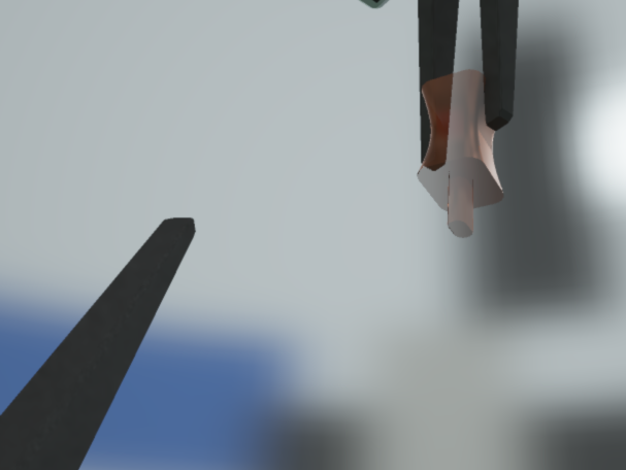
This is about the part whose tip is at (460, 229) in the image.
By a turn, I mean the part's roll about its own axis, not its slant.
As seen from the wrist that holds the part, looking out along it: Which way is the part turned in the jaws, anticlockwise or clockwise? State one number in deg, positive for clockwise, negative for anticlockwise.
-24
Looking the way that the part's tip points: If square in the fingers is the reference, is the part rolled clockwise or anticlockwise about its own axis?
Anticlockwise
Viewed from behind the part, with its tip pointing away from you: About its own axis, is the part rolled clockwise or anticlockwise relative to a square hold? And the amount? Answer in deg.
24° anticlockwise
